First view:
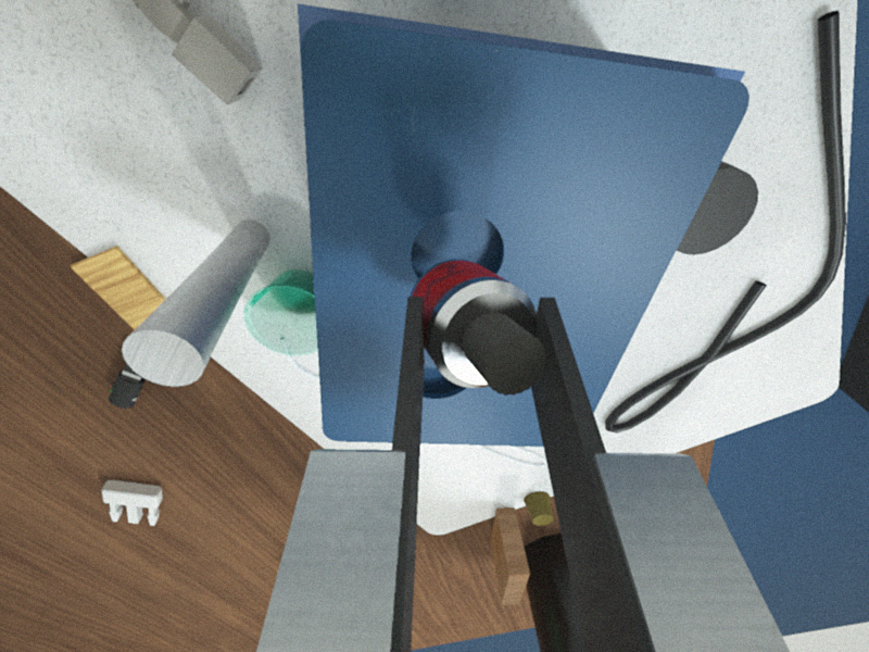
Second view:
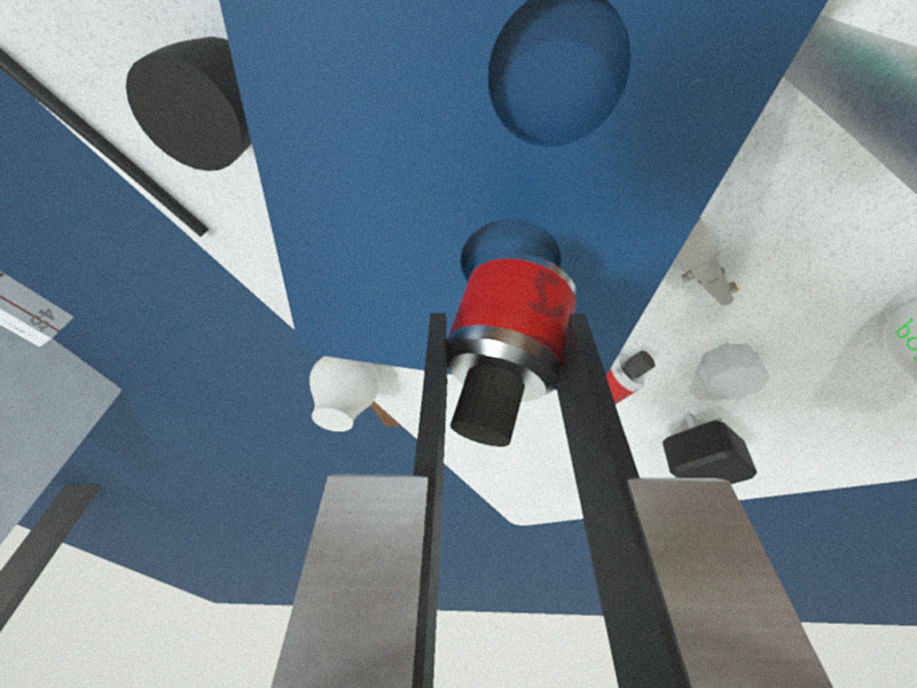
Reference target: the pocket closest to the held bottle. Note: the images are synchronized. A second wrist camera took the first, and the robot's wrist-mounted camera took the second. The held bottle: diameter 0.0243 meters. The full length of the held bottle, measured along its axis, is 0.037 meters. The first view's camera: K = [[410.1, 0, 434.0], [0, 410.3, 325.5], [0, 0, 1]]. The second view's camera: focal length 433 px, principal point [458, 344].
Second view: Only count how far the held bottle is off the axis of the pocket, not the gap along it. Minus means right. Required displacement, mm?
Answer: 4 mm

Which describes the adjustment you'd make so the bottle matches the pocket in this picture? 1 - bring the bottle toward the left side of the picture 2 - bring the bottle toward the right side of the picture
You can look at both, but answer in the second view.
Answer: 1

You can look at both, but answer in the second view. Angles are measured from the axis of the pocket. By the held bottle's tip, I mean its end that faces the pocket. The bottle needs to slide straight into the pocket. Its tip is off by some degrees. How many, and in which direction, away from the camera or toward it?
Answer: 14 degrees, toward the camera.

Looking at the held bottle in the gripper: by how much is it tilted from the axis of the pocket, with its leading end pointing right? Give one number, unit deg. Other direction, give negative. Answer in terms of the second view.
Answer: 14

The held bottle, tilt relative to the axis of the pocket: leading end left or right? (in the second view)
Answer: Right

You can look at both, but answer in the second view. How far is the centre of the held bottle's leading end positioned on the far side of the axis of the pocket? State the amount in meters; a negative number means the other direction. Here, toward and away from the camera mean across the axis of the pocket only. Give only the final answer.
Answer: -0.006

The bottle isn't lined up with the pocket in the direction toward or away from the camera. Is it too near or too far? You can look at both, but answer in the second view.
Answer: Too near
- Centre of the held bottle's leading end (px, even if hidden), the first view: [451, 303]
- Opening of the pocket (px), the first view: [457, 256]
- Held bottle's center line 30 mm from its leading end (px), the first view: [499, 349]
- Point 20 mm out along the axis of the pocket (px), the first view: [466, 293]
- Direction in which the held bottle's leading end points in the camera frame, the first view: [-0.27, -0.35, 0.90]
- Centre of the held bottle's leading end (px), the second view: [524, 282]
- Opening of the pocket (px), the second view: [510, 263]
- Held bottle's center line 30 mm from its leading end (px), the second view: [489, 400]
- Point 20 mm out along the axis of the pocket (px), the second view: [509, 315]
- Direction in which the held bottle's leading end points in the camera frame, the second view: [0.30, -0.84, 0.45]
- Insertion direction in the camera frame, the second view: [0.09, -0.72, 0.68]
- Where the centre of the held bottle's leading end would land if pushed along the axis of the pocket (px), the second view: [523, 245]
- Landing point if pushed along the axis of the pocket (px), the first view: [446, 275]

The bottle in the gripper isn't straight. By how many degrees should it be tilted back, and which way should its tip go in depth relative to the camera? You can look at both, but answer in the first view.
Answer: 12°, tip toward the camera

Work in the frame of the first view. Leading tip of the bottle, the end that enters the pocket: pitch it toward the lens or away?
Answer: Toward the lens
